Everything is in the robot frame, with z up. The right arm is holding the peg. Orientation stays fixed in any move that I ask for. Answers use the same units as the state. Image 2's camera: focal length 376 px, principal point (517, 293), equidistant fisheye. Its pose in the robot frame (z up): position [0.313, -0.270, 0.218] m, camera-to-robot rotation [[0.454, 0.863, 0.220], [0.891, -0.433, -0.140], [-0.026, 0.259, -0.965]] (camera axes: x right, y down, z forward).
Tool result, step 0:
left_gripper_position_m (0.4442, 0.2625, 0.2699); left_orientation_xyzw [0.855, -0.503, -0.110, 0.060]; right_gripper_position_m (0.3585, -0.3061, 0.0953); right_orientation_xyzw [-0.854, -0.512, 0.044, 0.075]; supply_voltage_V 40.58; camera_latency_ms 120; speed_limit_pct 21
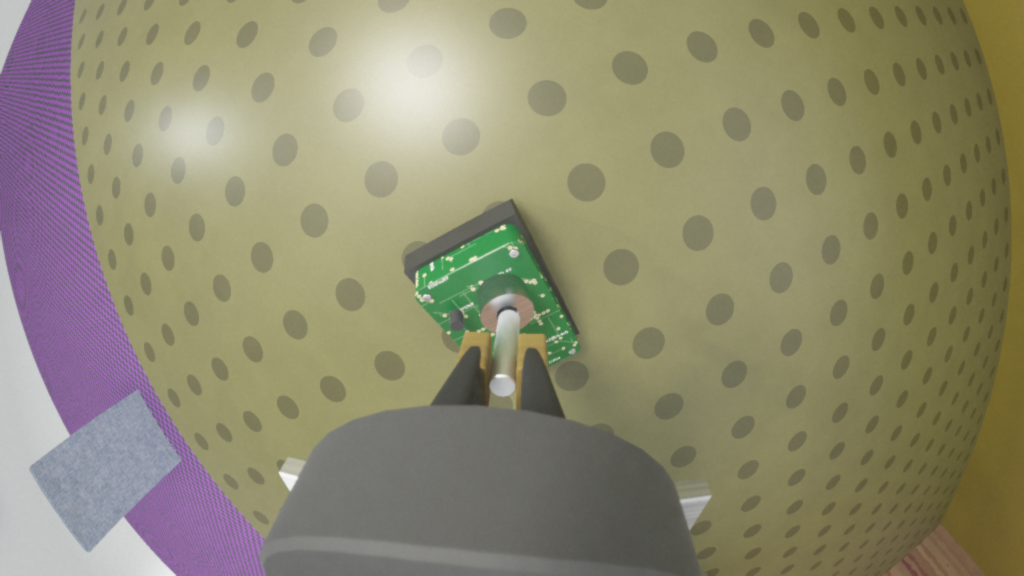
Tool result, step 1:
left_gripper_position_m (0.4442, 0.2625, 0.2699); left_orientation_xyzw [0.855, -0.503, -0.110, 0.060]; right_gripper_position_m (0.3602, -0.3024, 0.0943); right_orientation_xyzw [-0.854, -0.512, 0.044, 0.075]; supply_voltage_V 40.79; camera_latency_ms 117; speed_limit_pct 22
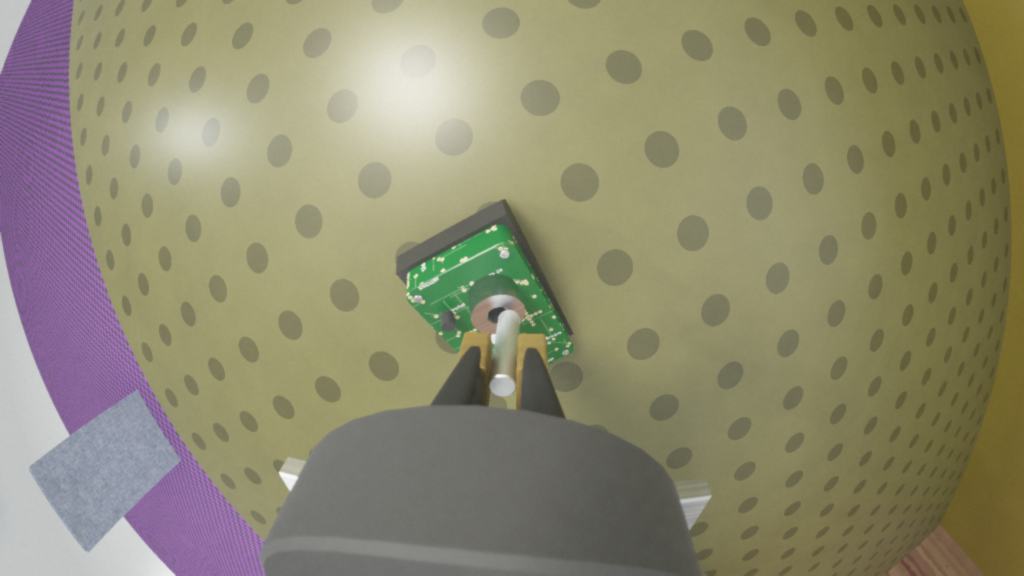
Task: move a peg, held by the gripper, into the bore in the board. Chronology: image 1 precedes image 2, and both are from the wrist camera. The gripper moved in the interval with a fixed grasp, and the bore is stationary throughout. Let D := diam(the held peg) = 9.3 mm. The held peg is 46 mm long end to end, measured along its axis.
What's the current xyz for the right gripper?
(0.3602, -0.3024, 0.0943)
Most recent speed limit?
22%
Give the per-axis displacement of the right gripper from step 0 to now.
(0.0017, 0.0037, -0.0010)
